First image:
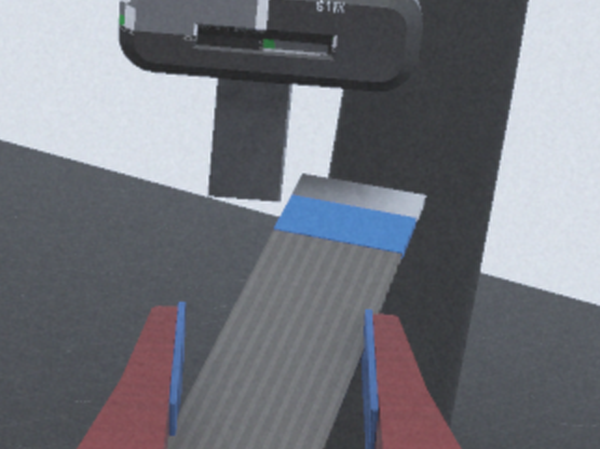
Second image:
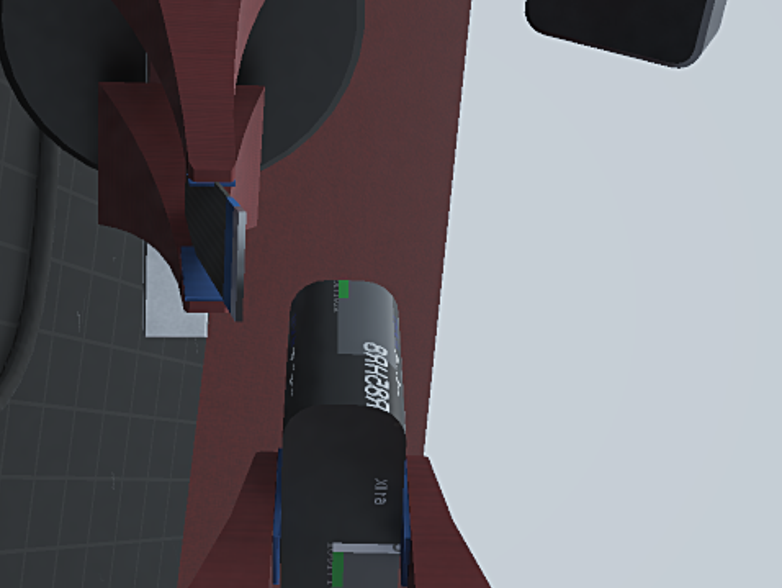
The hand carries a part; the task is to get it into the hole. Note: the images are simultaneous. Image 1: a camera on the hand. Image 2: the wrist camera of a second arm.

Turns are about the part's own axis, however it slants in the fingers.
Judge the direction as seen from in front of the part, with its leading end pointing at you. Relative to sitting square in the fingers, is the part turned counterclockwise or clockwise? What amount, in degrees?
clockwise, 2°
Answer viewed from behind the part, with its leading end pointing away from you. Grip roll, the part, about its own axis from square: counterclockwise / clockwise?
counterclockwise
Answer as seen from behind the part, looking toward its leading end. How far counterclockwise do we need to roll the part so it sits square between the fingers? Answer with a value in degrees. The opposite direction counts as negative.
-2
